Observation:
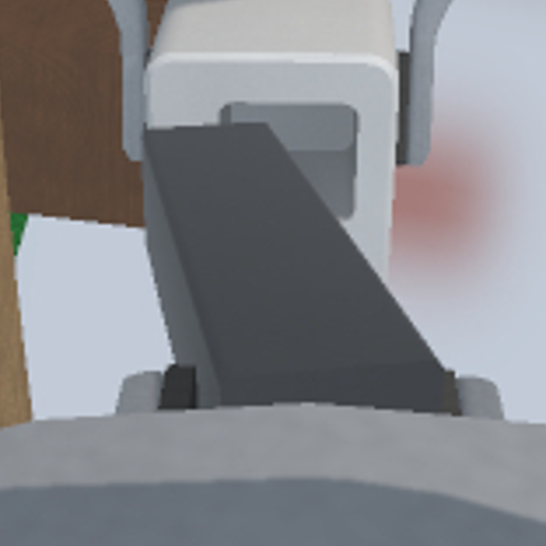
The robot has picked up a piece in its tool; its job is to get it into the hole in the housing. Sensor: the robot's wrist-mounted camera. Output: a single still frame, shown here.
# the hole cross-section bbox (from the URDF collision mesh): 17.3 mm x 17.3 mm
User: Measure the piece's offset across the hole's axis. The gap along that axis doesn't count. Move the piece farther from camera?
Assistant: Yes
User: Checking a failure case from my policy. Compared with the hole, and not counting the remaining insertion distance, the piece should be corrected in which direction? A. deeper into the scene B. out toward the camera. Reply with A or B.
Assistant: A
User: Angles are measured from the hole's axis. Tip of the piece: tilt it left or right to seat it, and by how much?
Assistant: Right by 11°
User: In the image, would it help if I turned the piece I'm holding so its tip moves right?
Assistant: Yes
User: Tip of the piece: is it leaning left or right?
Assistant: Left.
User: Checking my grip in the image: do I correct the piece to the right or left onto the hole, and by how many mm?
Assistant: Right, 9.4 mm
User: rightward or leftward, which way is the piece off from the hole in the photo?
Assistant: leftward
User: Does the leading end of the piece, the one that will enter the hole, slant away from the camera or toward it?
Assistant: away
